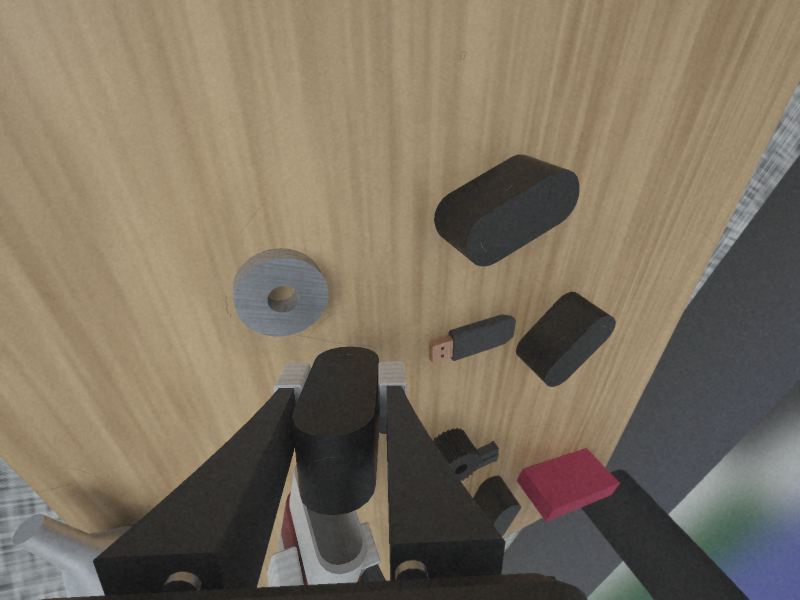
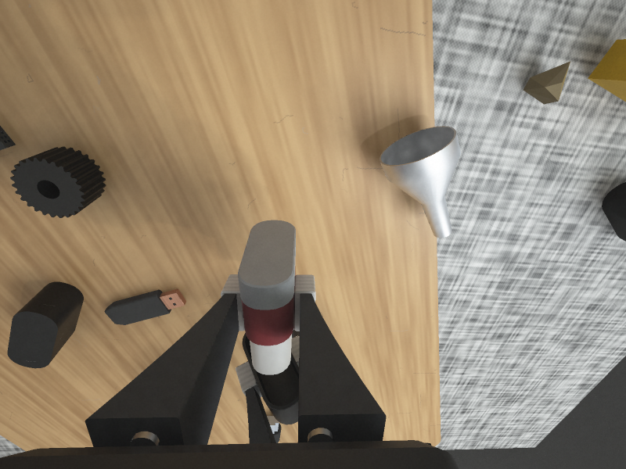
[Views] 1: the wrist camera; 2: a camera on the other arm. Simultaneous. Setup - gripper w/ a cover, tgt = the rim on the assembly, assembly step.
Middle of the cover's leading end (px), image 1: (344, 450)
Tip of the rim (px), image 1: (328, 505)
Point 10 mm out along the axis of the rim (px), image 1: (332, 487)
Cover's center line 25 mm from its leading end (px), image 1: (341, 386)
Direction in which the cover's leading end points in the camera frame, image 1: [-0.01, 0.94, 0.33]
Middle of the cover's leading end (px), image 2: (271, 360)
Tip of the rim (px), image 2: (274, 332)
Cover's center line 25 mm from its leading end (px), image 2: (279, 377)
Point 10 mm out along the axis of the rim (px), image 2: (275, 345)
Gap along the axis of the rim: 25.3 mm
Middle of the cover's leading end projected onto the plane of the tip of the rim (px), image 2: (269, 328)
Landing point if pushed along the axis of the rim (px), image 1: (333, 497)
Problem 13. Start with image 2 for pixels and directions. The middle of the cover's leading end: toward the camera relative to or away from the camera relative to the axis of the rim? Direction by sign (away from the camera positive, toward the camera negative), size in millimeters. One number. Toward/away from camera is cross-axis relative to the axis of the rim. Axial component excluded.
+2.9
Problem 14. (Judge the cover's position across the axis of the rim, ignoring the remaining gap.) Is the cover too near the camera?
No
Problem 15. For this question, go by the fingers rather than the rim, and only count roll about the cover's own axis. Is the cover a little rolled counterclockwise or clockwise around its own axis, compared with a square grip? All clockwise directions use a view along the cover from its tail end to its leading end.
Clockwise
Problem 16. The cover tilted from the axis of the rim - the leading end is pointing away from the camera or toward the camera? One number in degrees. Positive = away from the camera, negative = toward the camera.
-12.7
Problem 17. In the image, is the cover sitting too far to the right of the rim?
No
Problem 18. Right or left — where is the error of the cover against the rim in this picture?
Left
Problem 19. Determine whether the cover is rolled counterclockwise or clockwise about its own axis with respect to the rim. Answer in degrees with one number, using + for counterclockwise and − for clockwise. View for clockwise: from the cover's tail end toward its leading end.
-26.5
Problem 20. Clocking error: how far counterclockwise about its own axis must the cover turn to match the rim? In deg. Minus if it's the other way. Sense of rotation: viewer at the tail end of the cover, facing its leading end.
+26.5
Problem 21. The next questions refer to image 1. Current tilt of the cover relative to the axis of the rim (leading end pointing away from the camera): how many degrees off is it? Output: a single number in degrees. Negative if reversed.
-8.3
